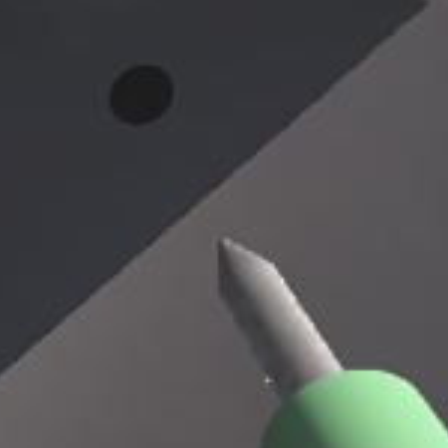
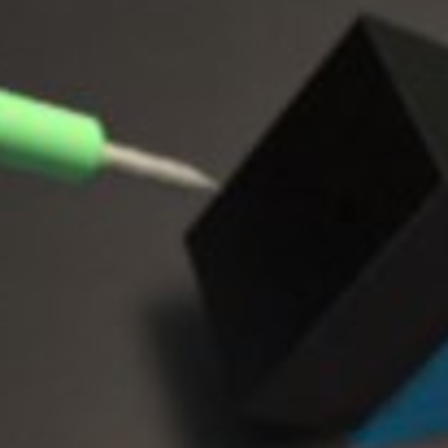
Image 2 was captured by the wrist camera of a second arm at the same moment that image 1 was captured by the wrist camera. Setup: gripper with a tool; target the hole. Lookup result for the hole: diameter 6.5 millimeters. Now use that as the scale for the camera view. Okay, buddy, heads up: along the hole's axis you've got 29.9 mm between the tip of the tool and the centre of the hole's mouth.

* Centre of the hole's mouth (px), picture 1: (141, 95)
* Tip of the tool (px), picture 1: (222, 242)
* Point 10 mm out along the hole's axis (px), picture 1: (166, 134)
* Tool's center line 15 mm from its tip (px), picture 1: (279, 335)
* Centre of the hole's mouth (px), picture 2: (343, 217)
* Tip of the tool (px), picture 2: (218, 188)
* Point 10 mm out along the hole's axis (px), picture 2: (304, 205)
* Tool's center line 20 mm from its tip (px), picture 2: (125, 162)
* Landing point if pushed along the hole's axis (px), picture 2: (342, 223)
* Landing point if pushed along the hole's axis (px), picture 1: (139, 107)

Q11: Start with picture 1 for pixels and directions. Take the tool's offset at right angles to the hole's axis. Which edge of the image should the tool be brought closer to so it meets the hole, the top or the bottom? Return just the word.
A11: top

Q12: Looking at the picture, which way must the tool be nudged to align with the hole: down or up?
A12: Up

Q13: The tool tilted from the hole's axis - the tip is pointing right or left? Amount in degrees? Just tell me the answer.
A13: 0°

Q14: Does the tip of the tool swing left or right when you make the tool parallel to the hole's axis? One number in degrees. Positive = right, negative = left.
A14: 0

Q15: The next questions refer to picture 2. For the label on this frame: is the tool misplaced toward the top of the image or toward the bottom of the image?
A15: Bottom

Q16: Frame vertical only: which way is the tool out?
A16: Toward the bottom
